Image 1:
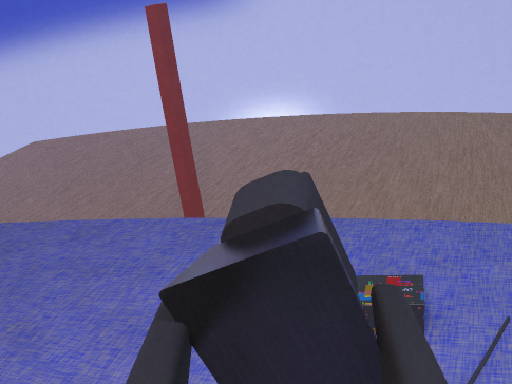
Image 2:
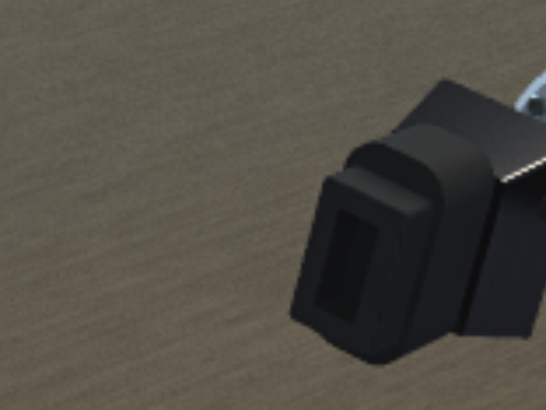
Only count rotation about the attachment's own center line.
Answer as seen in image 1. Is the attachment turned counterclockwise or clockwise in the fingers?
Counterclockwise

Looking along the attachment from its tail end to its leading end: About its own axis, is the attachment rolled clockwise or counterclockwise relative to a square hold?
Counterclockwise

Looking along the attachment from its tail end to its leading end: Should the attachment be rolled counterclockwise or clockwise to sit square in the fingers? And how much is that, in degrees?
Clockwise, 25°

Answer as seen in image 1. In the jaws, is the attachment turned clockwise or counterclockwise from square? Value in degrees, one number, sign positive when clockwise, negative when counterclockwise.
-25
